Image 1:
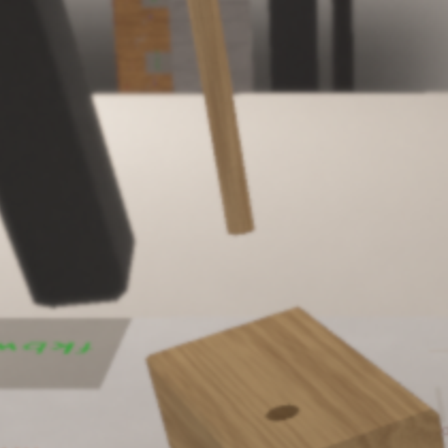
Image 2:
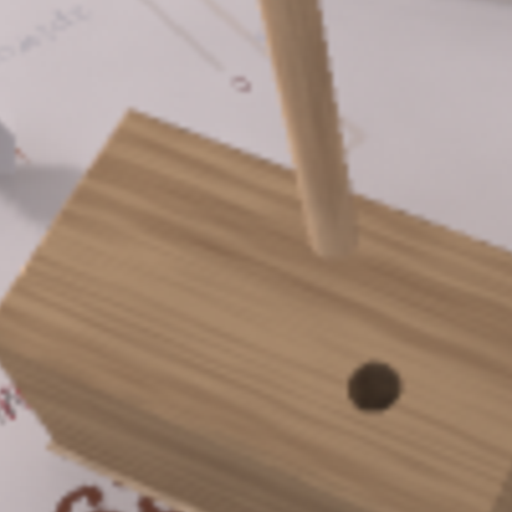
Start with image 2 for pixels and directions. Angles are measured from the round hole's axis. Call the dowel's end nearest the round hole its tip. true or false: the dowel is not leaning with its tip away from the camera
true
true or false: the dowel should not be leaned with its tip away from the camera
false
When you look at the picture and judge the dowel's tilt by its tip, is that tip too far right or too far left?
The tip is too far left.
